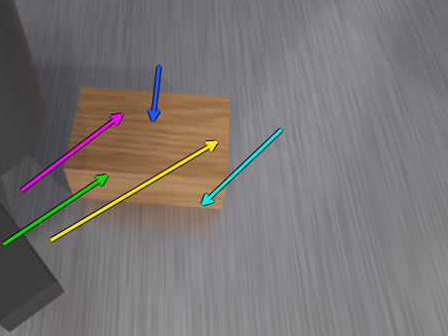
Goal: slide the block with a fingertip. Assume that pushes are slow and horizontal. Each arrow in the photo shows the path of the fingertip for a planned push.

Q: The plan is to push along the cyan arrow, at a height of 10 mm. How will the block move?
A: It slides, and turns clockwise by about 25° (seen from above).
